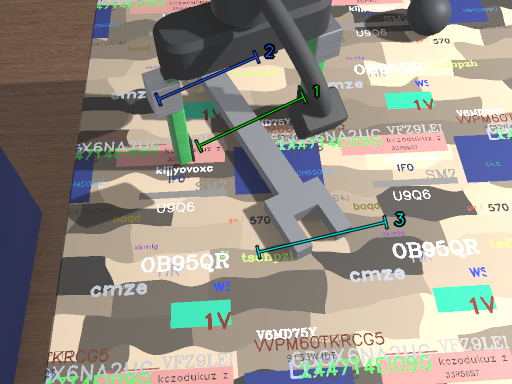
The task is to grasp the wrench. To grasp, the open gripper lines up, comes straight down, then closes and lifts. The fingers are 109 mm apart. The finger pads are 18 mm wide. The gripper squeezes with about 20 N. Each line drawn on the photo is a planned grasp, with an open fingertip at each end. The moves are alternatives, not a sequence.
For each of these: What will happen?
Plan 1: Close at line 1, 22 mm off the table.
The fingers miss it, and close on air.
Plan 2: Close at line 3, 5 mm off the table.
It swings in the fingers, since they grip too far from its center of mass.
